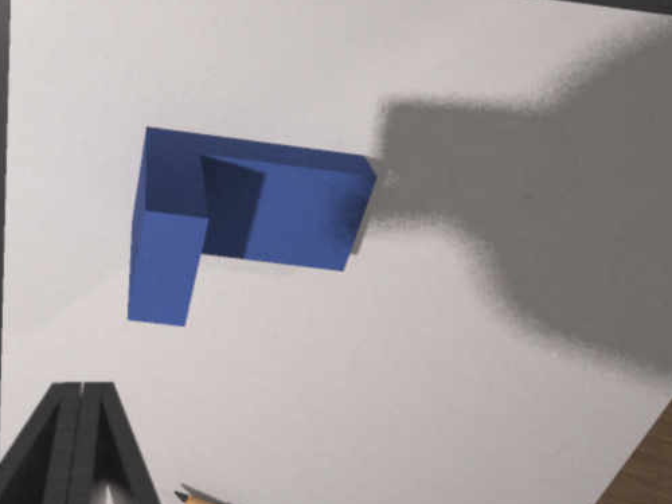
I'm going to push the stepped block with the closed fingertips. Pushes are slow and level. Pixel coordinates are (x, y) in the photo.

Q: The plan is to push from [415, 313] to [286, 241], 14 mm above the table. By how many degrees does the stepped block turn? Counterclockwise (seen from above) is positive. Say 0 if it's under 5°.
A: 0
